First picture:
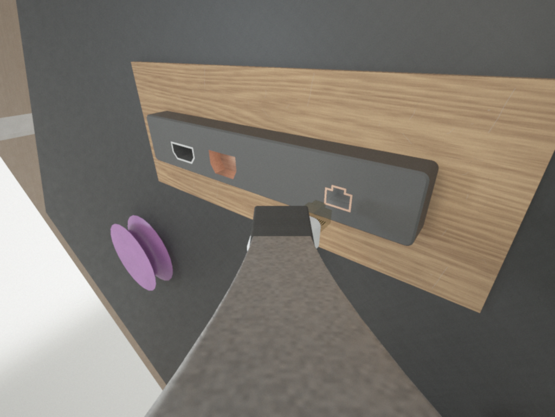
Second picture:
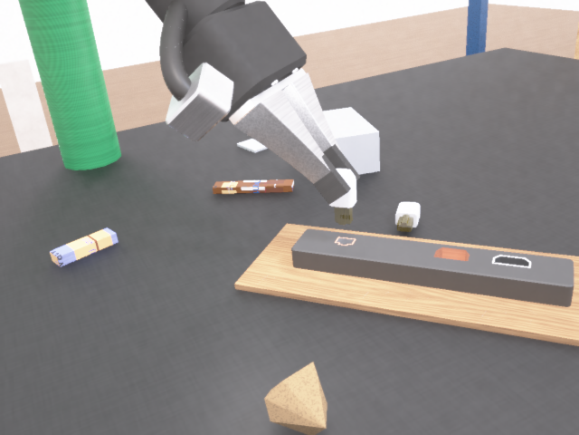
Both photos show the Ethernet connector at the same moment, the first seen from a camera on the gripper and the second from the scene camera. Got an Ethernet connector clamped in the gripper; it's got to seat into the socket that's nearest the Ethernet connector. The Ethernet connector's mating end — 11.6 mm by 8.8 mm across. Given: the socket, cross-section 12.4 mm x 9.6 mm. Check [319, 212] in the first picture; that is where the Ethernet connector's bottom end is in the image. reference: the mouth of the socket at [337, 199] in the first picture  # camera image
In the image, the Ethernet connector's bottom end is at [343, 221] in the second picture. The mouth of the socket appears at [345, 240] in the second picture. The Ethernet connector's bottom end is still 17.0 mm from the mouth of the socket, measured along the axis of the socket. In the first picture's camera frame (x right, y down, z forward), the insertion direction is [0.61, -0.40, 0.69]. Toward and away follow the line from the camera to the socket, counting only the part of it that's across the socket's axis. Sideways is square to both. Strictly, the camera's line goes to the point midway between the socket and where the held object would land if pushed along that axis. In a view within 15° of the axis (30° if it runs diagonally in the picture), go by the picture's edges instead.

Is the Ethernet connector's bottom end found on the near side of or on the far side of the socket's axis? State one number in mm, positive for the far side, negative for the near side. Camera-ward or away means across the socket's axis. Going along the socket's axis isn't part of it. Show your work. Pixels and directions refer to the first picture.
The first picture: tip at [319, 212], socket at [337, 199]
The second picture: tip at [343, 221], socket at [345, 240]
Let g be the gap along the axis, d the offset away from the first picture's camera, and s the offset downward in the first picture
s ≈ -0.6 mm
In the first picture it looks 9.5 mm out along the axis: 0.59 g + 0.8 d = 9.5
In the second picture it looks 14.4 mm out along the axis: 0.88 g + 0.25 d + 0.41 s = 14.4
Solving: g = 16.8 mm, d = -0.5 mm
Final answer: -0.5
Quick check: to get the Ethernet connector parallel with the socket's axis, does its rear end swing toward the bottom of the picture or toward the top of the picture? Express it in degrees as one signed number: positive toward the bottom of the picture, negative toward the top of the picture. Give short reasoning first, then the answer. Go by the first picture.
Tip at [319, 212]
10 mm back along its center line: [307, 222]
If it were straight, that would be at [307, 222]
The difference has a component of 0.1 px toward the top of the picture
At about 2.42 px/mm, that's 0.1 / 2.42 = 0.0 mm
Its rear end leans asin(0.0 / 10) = 0° that way
Final answer: 0
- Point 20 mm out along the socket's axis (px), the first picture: [316, 217]
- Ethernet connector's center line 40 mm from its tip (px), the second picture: [341, 172]
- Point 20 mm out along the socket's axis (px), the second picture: [344, 217]
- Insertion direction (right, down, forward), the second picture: [0.09, 0.89, 0.44]
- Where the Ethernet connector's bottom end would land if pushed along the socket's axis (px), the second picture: [344, 241]
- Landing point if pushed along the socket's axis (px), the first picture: [337, 197]
